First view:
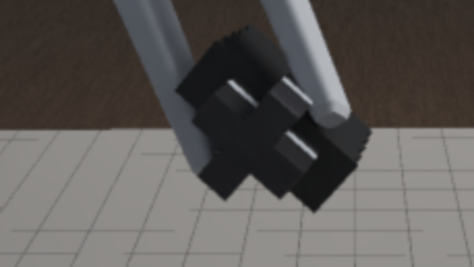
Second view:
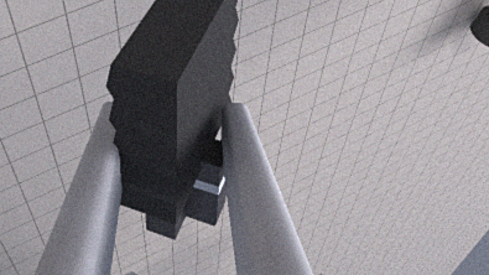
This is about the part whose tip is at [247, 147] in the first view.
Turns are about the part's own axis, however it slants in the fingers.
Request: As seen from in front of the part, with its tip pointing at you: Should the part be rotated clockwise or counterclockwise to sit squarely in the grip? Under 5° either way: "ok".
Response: clockwise

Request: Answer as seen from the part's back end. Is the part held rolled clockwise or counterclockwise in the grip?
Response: clockwise

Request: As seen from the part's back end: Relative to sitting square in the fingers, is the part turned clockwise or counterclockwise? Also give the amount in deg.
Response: clockwise, 21°

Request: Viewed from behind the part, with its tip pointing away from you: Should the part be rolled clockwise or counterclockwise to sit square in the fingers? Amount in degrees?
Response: counterclockwise, 21°
